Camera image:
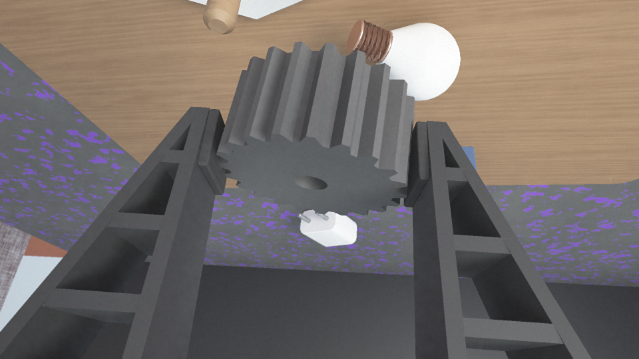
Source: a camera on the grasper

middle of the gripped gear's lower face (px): (326, 104)
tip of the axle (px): (217, 26)
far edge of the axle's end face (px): (218, 33)
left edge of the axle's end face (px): (208, 24)
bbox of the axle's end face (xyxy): [208, 19, 227, 33]
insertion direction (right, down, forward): [0.07, -0.89, 0.44]
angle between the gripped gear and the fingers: 7°
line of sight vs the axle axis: 46°
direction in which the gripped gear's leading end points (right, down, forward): [0.17, -0.91, 0.38]
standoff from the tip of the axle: 9.7 mm
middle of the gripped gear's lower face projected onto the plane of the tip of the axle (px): (328, 74)
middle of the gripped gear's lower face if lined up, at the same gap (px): (210, 57)
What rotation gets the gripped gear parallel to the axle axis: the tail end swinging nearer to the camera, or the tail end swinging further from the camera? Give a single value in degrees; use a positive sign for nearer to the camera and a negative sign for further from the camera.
+5
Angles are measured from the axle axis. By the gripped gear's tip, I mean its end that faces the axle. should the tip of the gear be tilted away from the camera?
yes
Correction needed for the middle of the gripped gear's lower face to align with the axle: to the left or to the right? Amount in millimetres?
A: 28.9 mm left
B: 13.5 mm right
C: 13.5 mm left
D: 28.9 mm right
A
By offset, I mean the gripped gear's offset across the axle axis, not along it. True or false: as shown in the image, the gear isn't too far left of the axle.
True
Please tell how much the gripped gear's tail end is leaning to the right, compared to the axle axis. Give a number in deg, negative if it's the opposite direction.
-5
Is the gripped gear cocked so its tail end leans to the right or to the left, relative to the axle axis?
left
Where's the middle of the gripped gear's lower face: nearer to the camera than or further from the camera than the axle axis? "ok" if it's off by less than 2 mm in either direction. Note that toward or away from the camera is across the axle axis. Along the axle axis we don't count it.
further
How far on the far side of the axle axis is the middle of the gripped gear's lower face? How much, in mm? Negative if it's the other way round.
+9.0
